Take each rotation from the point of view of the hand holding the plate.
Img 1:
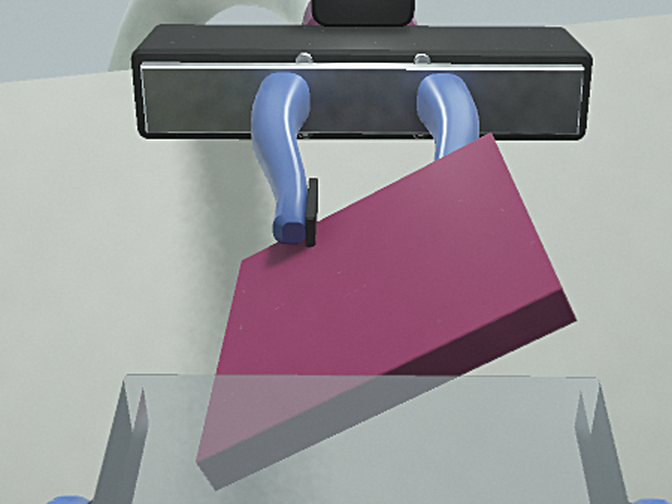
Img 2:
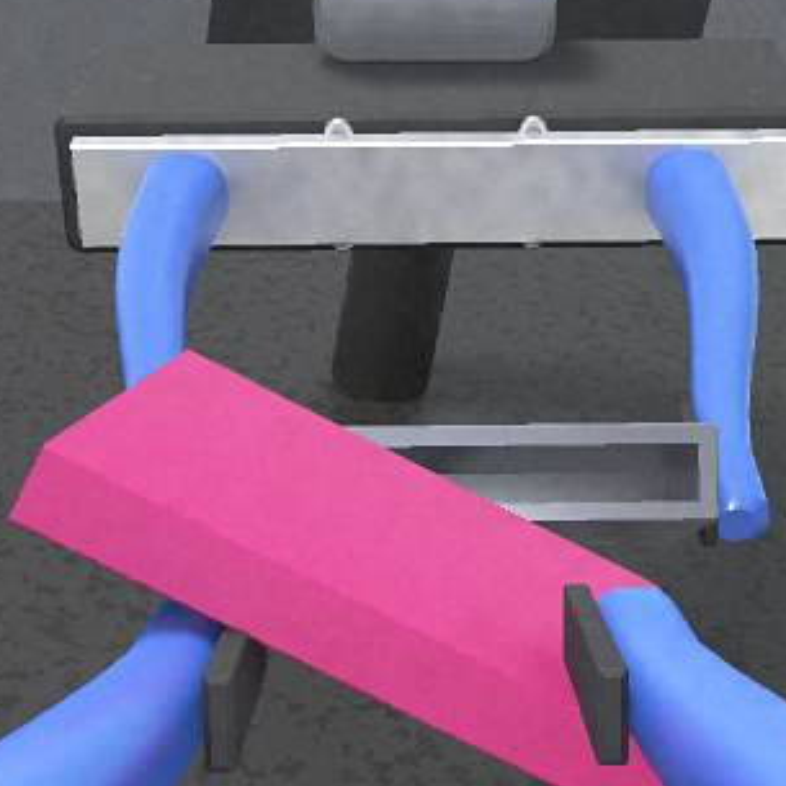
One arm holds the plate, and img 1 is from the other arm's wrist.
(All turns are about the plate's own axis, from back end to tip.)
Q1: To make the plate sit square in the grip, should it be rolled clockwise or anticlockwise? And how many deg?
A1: Anticlockwise, 28°
